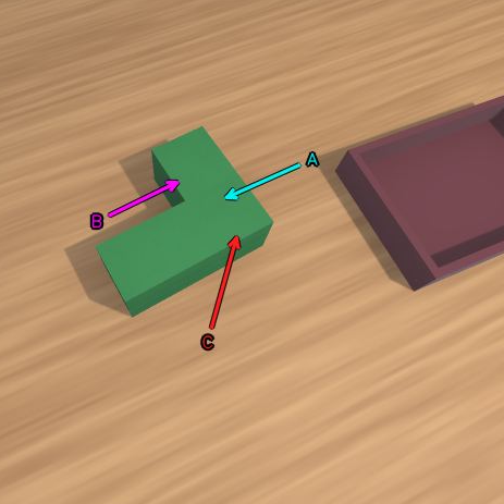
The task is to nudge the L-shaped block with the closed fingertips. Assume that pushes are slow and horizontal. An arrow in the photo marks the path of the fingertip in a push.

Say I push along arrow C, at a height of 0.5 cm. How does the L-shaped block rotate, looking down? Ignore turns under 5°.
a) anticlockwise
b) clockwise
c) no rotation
a
